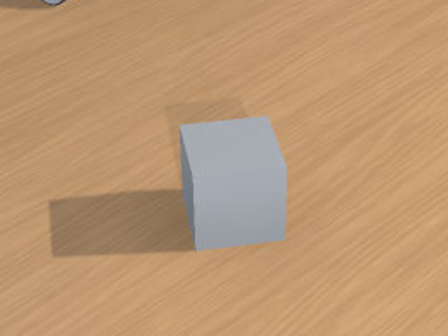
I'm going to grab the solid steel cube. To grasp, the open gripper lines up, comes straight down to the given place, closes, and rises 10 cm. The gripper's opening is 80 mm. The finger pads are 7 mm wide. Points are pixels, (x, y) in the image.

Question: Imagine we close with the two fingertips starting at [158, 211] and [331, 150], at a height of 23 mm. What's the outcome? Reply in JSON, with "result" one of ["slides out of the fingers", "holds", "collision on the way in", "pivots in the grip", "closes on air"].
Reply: {"result": "holds"}
